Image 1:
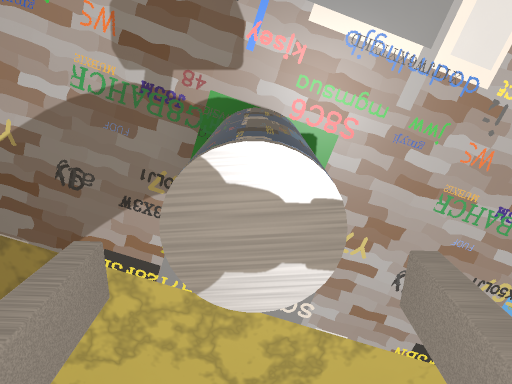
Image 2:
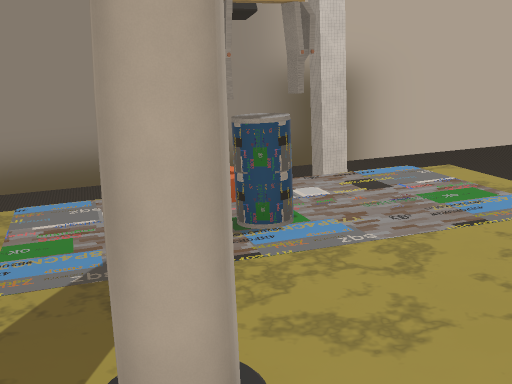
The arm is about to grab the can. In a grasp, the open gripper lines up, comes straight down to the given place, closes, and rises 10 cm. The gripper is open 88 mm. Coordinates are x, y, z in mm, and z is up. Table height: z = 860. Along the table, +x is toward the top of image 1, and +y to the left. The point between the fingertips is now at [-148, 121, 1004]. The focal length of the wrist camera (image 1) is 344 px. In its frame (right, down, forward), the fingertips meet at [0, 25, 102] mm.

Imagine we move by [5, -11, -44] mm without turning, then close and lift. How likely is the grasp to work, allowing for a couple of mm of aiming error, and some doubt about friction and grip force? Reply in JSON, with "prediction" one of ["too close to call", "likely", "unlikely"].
{"prediction": "too close to call"}
